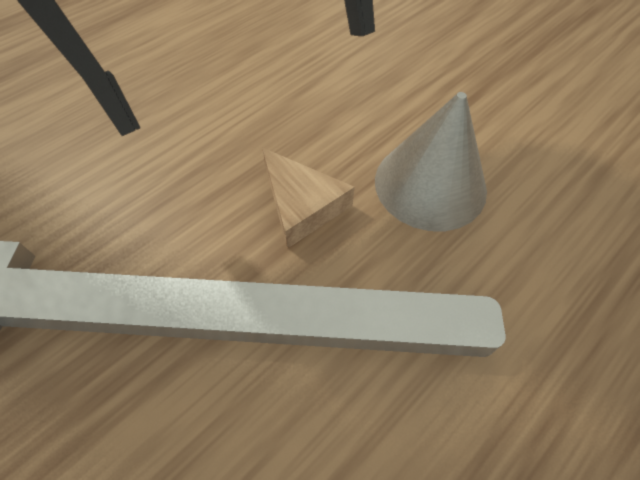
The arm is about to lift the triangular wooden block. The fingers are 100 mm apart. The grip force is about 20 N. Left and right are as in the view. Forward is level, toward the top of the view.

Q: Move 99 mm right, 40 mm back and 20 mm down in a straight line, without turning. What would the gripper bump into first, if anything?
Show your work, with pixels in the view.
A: Path of the gripper's tip: (256, 77) to (503, 185)
Height above the table: 53 mm to 34 mm
Nothing is in the way.
Answer: Nothing
